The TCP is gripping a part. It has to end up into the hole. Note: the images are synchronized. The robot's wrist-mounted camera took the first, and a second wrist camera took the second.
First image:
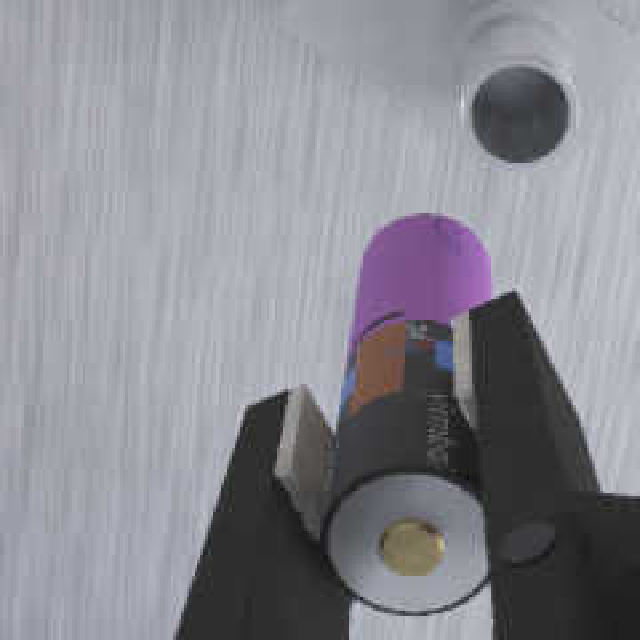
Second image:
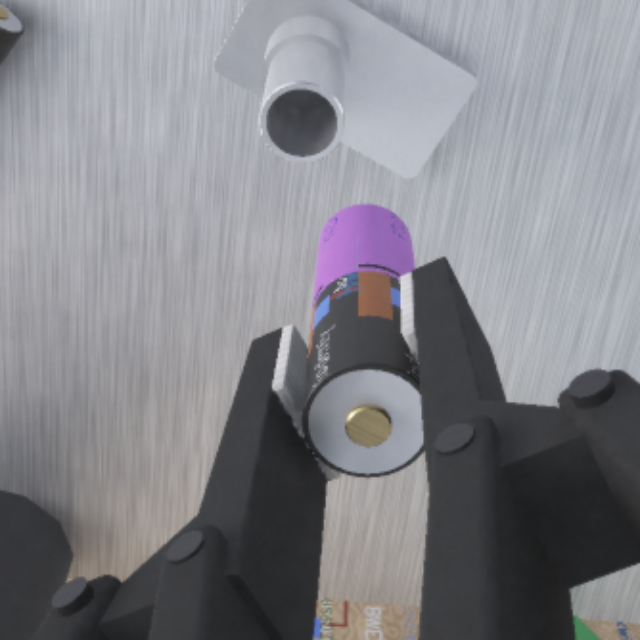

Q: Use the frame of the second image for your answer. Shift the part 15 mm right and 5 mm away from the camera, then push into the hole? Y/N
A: No. That move goes the wrong way. Swing the part's tail end 5° away from the camera, pivoting on its leading end. Shift the part 15 mm left and 5 mm away from the camera. Then guide it straight in.
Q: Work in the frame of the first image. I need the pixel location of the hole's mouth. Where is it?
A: (520, 115)
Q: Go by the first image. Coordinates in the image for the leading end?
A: (425, 273)
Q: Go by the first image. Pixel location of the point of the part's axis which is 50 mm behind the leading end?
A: (415, 463)
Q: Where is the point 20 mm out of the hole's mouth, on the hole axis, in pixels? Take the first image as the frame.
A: (523, 140)
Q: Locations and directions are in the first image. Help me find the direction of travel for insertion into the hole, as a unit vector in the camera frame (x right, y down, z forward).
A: [0.03, -0.36, 0.93]
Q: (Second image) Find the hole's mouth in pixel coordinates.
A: (301, 123)
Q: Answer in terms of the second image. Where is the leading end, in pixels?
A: (365, 247)
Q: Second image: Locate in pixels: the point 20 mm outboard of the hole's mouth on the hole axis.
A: (299, 151)
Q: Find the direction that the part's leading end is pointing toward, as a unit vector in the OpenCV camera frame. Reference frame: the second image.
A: [-0.02, -0.40, 0.92]
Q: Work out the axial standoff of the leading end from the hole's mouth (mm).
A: 81 mm
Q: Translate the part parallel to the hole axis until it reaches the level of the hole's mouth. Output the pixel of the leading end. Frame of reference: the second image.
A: (359, 107)
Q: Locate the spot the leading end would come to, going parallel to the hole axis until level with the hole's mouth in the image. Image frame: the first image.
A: (440, 136)
